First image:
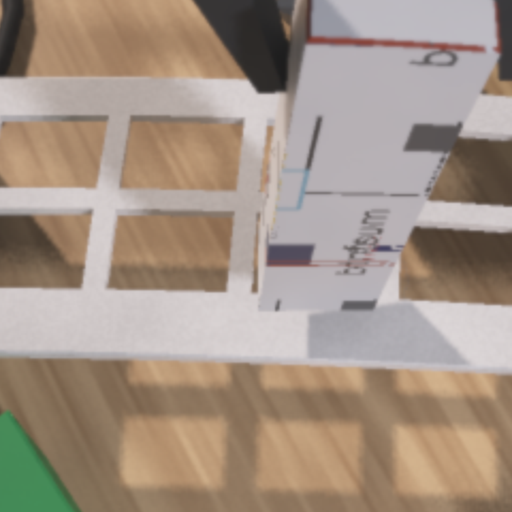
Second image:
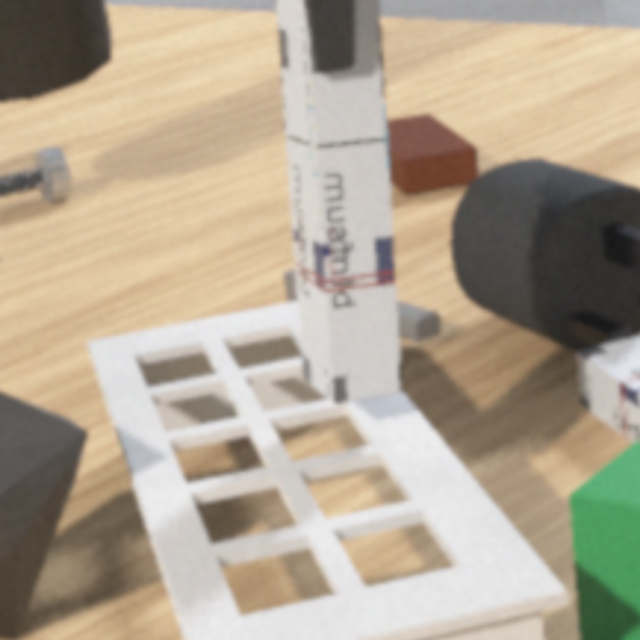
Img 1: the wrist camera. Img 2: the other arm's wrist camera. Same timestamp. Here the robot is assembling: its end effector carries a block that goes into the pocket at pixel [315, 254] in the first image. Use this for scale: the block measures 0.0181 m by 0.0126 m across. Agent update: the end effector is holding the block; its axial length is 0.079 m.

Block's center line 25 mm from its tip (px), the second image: (342, 250)
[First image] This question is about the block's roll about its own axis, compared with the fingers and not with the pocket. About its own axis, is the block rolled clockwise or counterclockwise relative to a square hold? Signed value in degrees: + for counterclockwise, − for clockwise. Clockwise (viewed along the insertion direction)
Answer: 3
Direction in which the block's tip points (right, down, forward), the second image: [0.06, 0.96, 0.26]
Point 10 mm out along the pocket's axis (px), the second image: (313, 380)
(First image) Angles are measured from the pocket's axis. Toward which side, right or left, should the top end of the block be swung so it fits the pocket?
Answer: left
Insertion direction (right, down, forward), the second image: [0.11, 0.93, 0.35]
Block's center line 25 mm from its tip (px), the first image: (333, 211)
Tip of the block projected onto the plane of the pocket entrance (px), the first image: (314, 292)
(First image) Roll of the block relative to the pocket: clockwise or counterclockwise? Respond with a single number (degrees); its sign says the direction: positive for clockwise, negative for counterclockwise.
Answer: -5
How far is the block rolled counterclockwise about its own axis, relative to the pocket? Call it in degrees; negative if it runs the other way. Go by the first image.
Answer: 5
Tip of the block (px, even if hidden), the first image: (314, 273)
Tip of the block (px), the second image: (351, 387)
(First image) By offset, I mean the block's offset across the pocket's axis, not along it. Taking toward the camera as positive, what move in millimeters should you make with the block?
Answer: -6.8 mm
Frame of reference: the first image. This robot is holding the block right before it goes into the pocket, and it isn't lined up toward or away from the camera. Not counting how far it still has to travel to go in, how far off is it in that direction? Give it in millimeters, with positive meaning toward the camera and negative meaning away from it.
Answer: +6.8 mm
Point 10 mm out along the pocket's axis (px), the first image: (316, 227)
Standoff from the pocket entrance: 7.2 mm
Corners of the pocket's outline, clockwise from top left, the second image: (268, 419), (345, 403), (374, 444), (292, 461)
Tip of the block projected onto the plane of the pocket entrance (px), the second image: (355, 423)
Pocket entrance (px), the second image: (319, 431)
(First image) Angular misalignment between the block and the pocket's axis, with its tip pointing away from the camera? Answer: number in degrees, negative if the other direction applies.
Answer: 4
